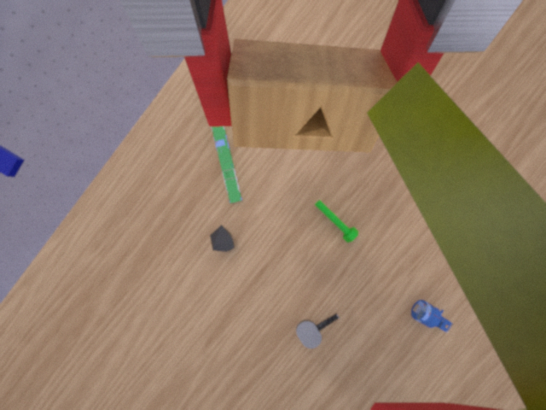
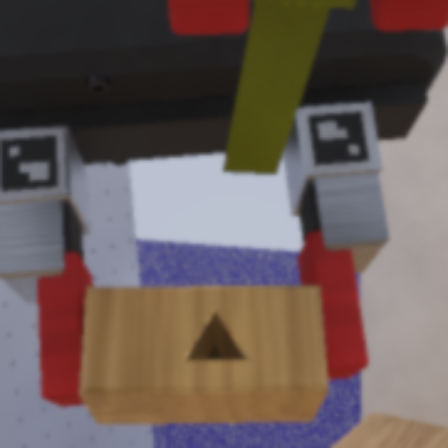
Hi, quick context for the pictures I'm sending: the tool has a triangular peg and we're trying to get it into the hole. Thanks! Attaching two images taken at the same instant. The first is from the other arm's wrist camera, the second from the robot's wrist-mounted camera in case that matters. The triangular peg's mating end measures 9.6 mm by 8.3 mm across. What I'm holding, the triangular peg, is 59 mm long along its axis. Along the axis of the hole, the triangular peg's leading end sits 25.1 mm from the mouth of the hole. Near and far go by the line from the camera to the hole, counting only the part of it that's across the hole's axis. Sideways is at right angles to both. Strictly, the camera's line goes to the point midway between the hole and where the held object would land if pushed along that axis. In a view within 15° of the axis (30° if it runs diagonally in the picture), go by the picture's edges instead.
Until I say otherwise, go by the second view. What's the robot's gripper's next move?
Tilt the triangular peg's rear end 5° to the left, pivoting on its tip. Move the triangular peg 4 mm to the left and 26 mm toward the viewer. Then guide it straight in.
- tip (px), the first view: x=399, y=97
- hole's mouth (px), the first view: x=316, y=127
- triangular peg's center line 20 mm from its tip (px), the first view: x=465, y=190
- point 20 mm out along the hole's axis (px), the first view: x=324, y=176
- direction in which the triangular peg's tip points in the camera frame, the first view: [-0.12, -0.82, 0.56]
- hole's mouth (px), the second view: x=215, y=343
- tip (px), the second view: x=249, y=160
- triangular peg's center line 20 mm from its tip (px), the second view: x=268, y=84
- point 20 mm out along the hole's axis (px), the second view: x=216, y=302
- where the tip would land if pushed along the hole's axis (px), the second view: x=243, y=229
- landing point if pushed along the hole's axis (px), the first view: x=365, y=34
